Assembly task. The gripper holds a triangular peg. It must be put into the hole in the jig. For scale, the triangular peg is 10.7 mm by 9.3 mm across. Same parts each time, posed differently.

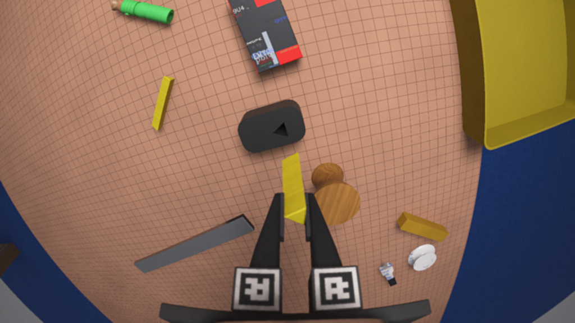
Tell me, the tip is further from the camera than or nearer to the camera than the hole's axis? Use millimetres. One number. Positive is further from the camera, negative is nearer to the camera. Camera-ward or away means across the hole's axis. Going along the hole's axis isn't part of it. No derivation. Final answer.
-2.5
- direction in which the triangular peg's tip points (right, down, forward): [-0.02, -0.50, 0.87]

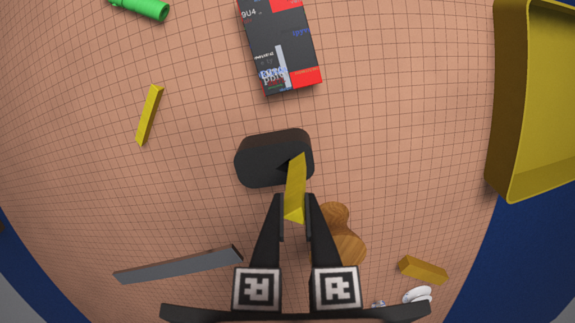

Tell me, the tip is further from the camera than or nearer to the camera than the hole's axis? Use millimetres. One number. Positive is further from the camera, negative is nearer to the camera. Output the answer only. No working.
-12.7
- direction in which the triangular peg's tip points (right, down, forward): [0.08, -0.50, 0.86]

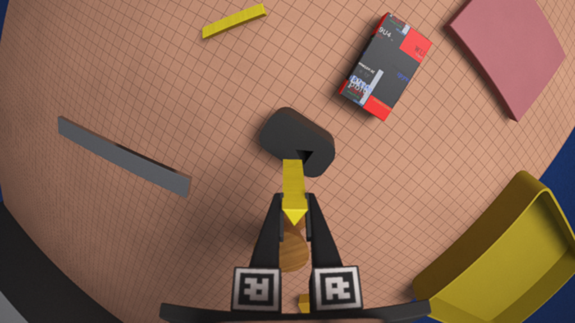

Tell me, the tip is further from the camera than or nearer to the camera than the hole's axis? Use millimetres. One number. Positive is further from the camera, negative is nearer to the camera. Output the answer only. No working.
-3.2
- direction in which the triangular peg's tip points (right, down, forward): [0.00, -0.43, 0.90]

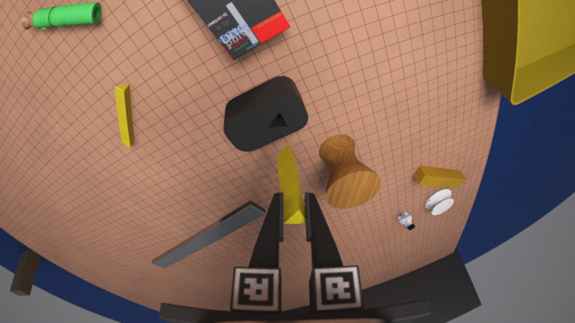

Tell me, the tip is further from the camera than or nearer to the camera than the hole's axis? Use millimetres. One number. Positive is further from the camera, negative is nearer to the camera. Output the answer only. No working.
5.7
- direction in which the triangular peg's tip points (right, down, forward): [-0.09, -0.62, 0.78]

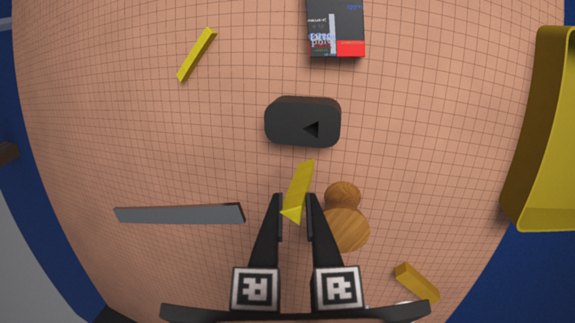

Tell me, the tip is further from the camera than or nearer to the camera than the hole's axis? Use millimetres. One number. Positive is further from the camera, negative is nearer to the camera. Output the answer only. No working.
11.3
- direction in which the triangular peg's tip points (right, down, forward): [0.21, -0.41, 0.89]

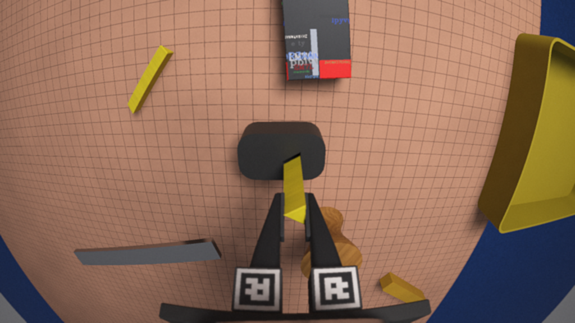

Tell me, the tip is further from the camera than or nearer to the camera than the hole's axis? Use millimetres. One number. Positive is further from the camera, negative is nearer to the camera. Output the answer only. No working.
0.0
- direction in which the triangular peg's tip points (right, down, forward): [0.00, -0.43, 0.90]

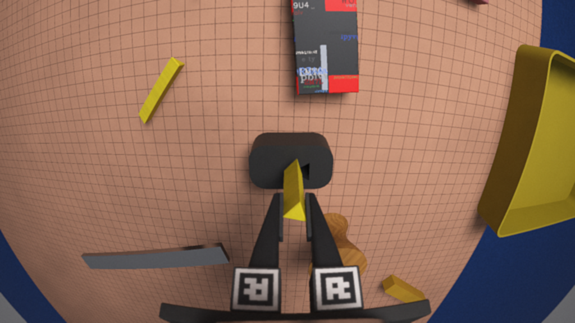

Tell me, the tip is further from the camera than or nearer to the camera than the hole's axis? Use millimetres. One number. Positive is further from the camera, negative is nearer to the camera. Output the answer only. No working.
-7.0
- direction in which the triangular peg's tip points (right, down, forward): [0.01, -0.37, 0.93]

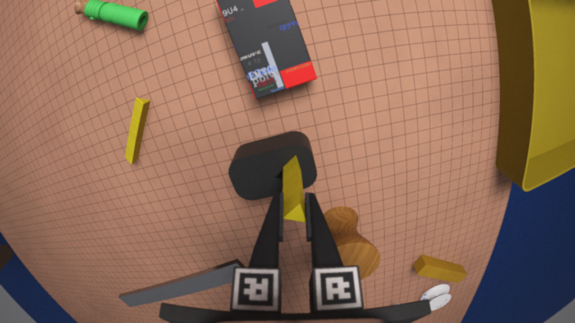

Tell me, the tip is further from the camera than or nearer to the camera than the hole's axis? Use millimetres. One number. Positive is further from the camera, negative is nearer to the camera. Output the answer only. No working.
-7.2
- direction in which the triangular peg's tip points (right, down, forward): [0.00, -0.43, 0.90]
